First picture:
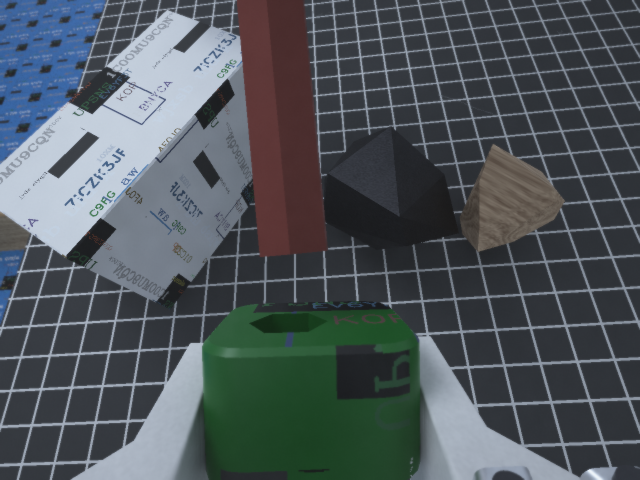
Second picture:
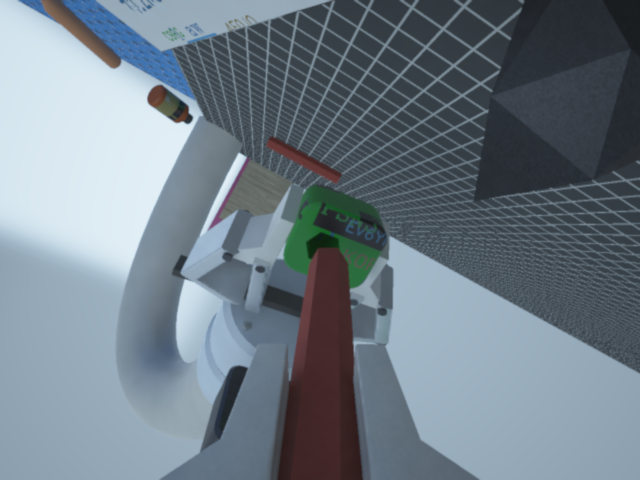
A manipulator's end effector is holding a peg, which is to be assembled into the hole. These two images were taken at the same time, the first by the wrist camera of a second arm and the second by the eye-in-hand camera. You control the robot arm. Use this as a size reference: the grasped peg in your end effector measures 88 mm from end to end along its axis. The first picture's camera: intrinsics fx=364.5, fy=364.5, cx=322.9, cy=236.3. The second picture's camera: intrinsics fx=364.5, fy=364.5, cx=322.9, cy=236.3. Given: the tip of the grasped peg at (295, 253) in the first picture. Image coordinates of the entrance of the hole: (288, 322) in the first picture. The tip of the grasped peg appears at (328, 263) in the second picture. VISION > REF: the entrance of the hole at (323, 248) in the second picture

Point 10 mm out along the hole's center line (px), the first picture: (287, 268)
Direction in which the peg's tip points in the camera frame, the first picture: [0.09, 1.00, -0.03]
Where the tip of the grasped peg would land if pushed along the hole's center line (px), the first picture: (296, 319)
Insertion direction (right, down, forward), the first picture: [0.02, 1.00, 0.04]
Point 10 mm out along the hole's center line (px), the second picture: (323, 261)
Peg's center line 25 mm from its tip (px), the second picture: (326, 300)
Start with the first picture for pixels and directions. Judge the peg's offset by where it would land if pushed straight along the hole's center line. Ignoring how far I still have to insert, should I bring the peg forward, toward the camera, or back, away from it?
I should bring it forward.
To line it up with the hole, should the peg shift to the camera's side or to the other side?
the camera's side
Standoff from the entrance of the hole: 12.6 mm
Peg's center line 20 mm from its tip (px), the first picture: (285, 148)
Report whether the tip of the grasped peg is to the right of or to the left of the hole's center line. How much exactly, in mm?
1.6 mm right
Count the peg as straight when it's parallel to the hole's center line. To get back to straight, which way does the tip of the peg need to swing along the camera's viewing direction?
Away from the camera
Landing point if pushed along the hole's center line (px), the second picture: (328, 246)
